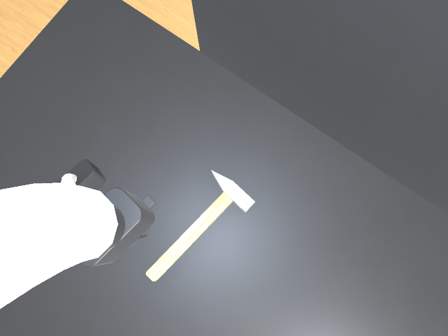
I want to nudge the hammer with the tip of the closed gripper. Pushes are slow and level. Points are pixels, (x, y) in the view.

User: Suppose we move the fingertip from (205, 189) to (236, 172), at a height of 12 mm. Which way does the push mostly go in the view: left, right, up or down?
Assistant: right

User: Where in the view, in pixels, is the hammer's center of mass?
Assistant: (229, 198)

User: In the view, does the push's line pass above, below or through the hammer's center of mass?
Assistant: Above it

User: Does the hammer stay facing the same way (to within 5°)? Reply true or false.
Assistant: false
